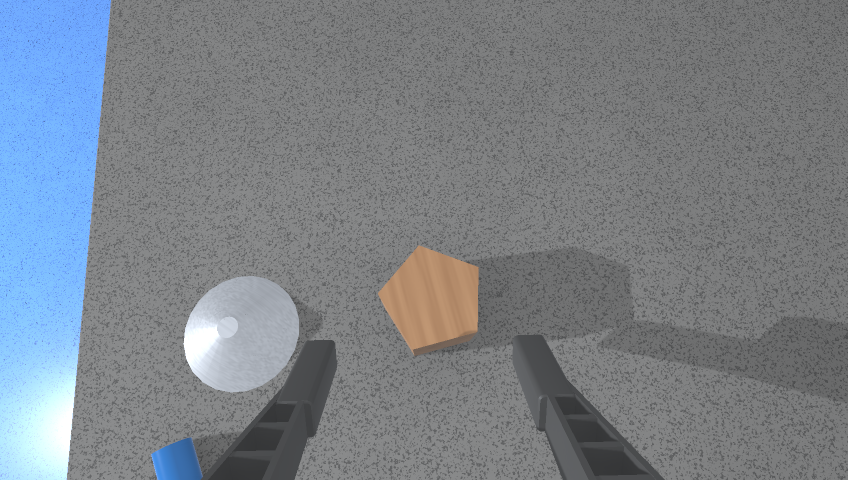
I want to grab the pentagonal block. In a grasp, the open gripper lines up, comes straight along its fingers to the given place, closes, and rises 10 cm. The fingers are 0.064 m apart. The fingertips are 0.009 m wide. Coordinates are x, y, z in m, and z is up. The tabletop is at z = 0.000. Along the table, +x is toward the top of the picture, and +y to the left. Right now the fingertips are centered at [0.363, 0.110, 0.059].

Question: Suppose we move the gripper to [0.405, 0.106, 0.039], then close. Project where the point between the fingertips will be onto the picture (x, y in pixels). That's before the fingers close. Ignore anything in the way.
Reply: [434, 258]

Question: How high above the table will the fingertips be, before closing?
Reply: 0.039 m

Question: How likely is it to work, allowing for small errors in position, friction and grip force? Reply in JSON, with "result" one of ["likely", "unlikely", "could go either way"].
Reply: {"result": "unlikely"}

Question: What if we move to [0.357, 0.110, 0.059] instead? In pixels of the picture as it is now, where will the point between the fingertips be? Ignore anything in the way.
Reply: [424, 370]

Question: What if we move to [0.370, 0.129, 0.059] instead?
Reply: [374, 331]

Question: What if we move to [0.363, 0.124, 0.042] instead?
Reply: [391, 355]

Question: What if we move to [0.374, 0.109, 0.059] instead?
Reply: [427, 322]

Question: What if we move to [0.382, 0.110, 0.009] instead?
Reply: [424, 320]

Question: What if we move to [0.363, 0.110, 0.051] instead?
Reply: [424, 354]

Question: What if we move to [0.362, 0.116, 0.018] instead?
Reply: [411, 362]

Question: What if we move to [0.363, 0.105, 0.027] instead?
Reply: [436, 357]
